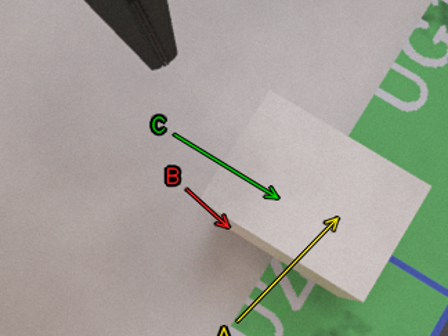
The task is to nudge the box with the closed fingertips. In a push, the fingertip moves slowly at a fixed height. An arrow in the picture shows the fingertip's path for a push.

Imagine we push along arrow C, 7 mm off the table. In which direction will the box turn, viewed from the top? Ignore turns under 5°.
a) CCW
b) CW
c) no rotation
c
